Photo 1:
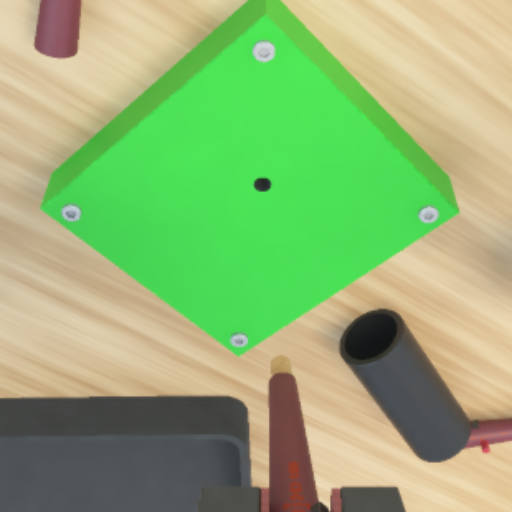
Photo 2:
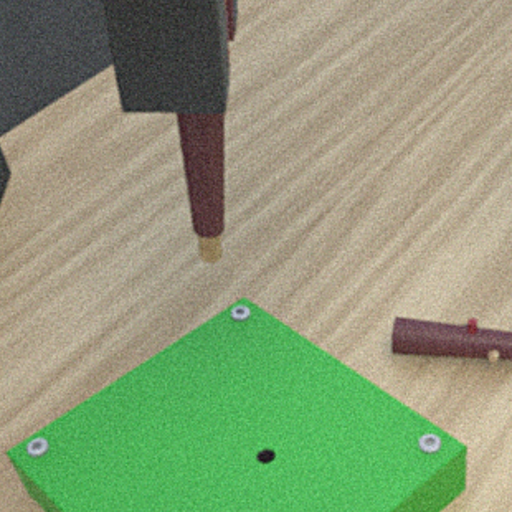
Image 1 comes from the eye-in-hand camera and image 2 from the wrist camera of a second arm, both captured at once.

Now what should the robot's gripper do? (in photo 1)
Tilt the gripped part's rear end 3° left and 8° away from the camera, pivoting on its leading end. Move the gripped part 3 mm left and 1 mm toward the camera. Then slide it straight in.
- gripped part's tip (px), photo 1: [280, 363]
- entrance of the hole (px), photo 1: [262, 184]
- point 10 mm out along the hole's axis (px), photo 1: [262, 210]
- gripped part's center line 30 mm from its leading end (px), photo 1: [292, 486]
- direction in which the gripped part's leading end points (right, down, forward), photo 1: [-0.04, -0.51, 0.86]
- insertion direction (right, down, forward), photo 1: [0.00, -0.62, 0.79]
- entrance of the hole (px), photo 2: [266, 456]
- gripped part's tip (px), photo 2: [210, 255]
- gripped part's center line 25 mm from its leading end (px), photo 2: [200, 119]
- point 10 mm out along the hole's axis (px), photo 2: [259, 424]
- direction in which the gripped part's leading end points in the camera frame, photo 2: [-0.05, 0.64, 0.77]
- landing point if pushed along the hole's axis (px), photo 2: [260, 469]
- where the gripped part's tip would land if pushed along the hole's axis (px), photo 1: [277, 188]
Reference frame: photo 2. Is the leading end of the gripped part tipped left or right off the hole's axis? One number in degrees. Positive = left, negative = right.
7
